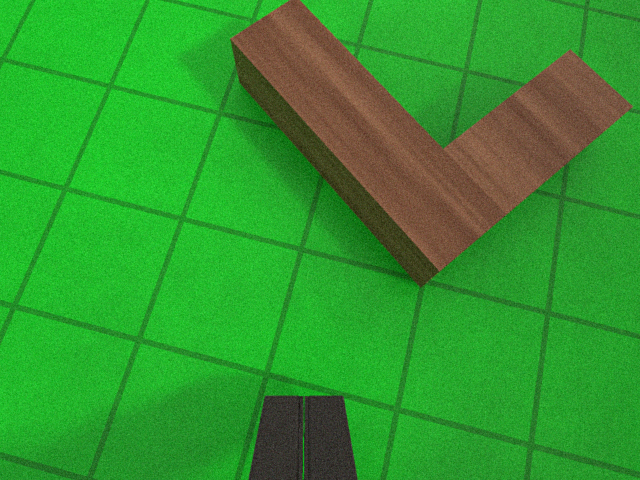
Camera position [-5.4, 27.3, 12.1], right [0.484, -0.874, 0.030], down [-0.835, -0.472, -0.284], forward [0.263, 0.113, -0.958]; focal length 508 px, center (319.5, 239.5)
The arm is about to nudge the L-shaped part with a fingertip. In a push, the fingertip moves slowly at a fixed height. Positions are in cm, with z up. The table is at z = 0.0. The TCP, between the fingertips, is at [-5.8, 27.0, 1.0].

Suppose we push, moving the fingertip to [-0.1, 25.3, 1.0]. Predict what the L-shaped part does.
It slides, and turns counterclockwise by about 20° (seen from above).

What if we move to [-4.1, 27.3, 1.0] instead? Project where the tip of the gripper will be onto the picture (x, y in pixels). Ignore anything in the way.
[329, 334]
